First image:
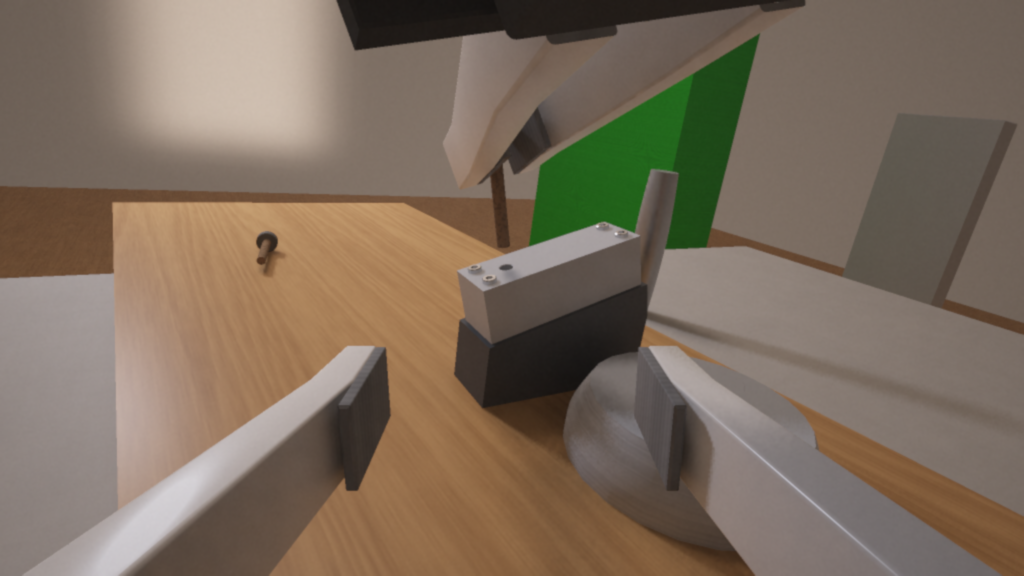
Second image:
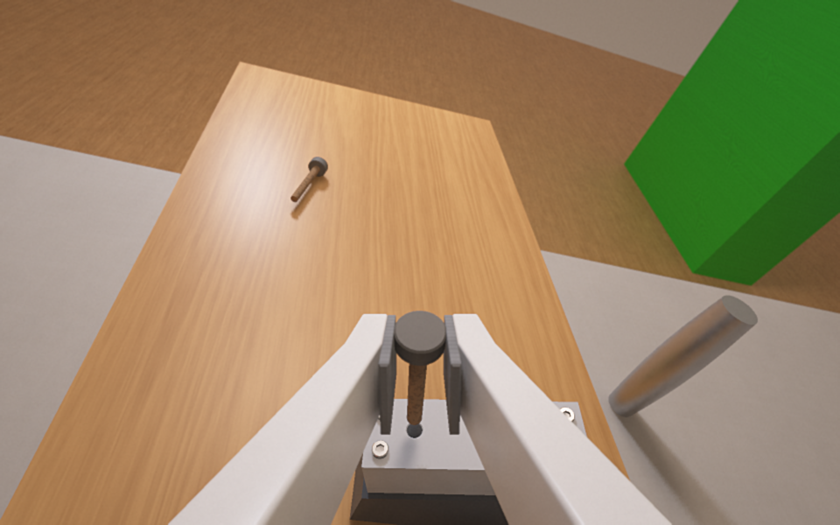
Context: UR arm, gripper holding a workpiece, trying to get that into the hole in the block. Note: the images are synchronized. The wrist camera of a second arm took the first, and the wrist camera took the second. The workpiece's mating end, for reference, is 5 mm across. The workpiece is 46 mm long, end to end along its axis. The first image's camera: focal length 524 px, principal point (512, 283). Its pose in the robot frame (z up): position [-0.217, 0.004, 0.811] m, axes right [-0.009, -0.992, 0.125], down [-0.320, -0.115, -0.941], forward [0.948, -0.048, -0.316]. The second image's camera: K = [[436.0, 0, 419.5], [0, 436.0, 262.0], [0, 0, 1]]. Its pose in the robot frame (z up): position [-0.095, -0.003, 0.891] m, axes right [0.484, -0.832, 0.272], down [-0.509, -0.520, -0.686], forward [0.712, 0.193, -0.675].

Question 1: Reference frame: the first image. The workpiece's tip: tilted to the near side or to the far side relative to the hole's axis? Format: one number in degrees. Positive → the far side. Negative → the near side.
-1.3
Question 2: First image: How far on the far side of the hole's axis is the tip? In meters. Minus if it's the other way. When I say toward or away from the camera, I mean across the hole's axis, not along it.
-0.0001
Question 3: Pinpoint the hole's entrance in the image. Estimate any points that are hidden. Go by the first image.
(506, 267)
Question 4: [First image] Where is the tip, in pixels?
(503, 245)
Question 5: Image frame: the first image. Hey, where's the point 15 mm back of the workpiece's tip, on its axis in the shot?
(500, 208)
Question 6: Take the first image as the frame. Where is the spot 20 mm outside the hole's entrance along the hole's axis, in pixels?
(499, 219)
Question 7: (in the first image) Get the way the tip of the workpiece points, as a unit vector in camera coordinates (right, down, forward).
[0.08, 0.90, 0.42]
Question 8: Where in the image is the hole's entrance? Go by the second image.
(414, 430)
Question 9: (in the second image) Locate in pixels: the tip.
(414, 417)
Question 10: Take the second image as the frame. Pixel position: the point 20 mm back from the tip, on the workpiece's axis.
(416, 385)
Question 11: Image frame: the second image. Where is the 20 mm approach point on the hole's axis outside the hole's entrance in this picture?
(413, 400)
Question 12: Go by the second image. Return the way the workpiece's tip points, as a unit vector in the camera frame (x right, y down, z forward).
[-0.04, 0.72, 0.69]
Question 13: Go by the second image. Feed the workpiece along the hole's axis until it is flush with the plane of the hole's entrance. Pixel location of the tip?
(414, 430)
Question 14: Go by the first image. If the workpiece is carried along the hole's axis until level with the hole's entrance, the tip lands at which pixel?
(506, 267)
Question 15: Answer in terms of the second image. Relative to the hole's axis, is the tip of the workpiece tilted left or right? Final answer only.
left
